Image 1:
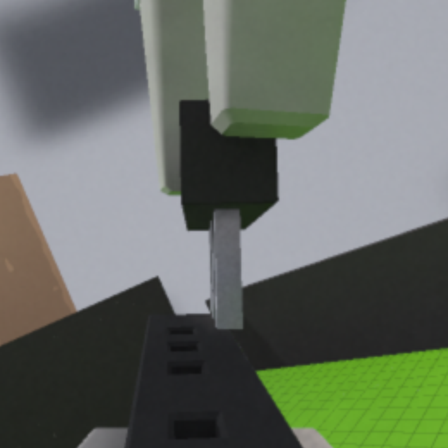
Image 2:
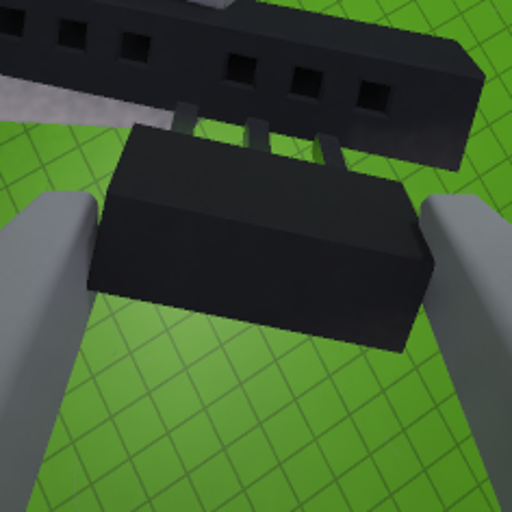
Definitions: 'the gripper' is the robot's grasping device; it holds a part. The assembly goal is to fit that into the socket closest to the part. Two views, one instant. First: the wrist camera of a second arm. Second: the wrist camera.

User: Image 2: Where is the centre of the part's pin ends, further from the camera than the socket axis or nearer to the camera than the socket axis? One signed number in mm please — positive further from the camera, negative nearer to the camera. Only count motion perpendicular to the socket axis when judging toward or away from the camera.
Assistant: 5.8
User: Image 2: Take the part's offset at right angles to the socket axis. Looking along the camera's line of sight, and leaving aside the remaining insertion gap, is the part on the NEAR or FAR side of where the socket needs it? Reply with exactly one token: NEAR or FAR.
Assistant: FAR
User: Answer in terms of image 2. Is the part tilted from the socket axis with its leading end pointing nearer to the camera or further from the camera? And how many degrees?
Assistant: 1 degree nearer
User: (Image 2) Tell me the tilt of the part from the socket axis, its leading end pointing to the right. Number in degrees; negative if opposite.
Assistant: -6
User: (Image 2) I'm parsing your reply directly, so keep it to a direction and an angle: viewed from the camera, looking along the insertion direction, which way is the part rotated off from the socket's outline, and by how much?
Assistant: clockwise 4°
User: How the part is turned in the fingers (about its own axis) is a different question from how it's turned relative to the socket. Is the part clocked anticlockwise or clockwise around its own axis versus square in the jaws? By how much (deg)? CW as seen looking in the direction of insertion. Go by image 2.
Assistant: 13 degrees clockwise
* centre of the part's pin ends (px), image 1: (223, 318)
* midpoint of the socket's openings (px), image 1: (184, 346)
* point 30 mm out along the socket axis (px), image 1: (182, 188)
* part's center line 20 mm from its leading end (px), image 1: (221, 204)
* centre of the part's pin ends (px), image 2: (255, 128)
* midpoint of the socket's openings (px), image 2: (306, 84)
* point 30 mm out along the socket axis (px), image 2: (307, 187)
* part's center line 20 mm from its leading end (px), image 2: (258, 207)
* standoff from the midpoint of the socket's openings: 6.9 mm
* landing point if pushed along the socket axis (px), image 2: (258, 109)
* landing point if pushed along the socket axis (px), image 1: (224, 357)
